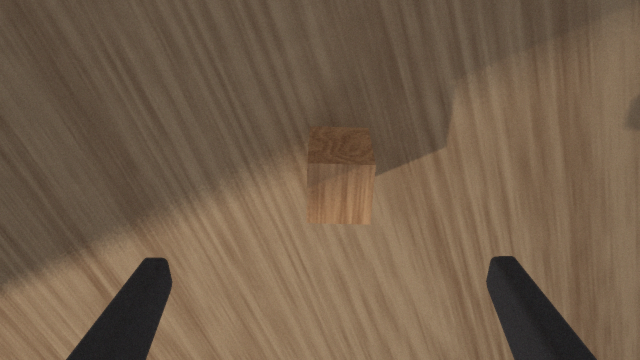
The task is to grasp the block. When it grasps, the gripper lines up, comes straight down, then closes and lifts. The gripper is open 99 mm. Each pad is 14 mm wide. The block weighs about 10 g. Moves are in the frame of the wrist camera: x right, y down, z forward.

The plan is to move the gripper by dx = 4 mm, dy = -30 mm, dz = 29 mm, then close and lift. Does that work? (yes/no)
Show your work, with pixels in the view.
Open fingertips: (205, 176) and (470, 174)
Their height above the table: 16 mm
Way in: clear.
The fingers overlap it by 16 mm from their tips.
Width at the pads: 22 mm
Once gripped, the pads press on it head-on.
Weight: about 10 g
Center of mass: (338, 173), 1 mm horizontally from the middle of where it's gripped
The pads can hold that.
Answer: yes

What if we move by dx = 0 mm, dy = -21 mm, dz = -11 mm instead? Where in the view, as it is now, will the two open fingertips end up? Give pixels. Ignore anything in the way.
(157, 205) and (502, 203)

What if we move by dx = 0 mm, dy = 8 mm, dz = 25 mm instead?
(192, 280) and (463, 279)

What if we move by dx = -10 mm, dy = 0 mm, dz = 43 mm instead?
(179, 251) and (425, 250)

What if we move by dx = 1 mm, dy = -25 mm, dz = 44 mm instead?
(208, 189) and (452, 187)

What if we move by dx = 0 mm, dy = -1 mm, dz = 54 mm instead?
(210, 244) and (442, 243)

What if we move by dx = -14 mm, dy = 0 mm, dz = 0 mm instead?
(125, 271) and (443, 270)

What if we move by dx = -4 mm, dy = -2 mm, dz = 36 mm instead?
(188, 249) and (444, 248)

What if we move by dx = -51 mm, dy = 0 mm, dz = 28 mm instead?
(56, 257) and (321, 256)
